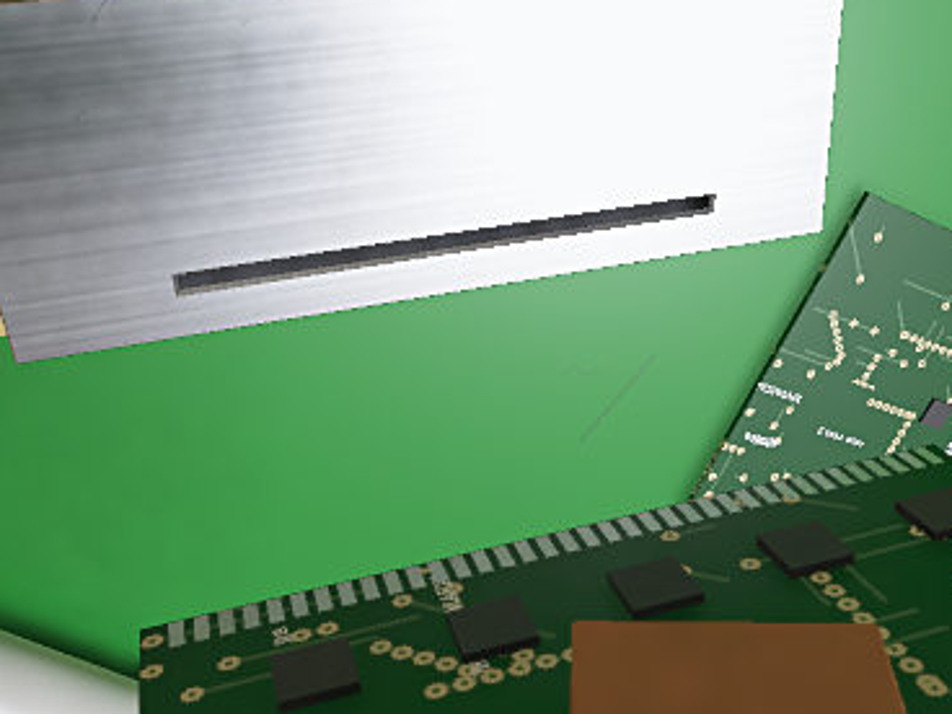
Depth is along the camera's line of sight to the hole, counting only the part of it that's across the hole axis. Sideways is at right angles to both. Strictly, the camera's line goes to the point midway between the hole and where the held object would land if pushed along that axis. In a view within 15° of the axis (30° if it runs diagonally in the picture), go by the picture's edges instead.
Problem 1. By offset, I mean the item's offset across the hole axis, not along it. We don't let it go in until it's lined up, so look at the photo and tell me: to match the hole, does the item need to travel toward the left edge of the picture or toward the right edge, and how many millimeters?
Toward the right edge, 5.8 mm

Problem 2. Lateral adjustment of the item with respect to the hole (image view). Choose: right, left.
Right

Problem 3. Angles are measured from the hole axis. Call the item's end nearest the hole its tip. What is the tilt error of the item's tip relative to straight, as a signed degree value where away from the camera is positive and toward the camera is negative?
+7°

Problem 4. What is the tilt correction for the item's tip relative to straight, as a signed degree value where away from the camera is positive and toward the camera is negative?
-7°
